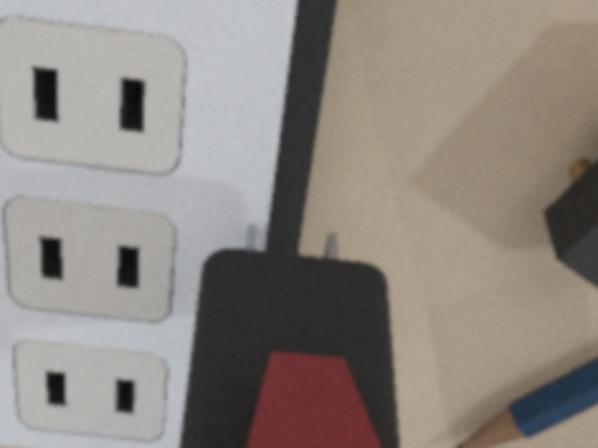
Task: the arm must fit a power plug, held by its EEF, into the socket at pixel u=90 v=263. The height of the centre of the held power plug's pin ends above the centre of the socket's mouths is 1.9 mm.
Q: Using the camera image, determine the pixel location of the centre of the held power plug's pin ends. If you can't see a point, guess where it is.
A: [290, 243]
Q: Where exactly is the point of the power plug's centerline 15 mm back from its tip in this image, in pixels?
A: [288, 302]
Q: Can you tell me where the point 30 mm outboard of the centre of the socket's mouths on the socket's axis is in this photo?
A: [56, 380]
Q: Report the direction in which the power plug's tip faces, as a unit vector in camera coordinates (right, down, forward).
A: [0.03, -0.71, 0.70]
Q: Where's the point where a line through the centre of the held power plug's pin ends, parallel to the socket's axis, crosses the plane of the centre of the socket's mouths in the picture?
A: [290, 236]
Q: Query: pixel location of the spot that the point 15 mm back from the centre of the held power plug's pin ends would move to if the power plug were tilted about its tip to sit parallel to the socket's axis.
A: [287, 298]
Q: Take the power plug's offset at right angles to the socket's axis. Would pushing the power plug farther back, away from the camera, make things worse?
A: No
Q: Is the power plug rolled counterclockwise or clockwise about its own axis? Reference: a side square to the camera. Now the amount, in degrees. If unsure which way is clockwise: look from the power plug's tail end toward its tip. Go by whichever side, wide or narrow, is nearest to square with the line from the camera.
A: 6° clockwise
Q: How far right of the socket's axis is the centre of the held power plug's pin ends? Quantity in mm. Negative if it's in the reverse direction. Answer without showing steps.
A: 31
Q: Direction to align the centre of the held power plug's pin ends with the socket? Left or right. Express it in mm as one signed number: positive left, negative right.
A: 31
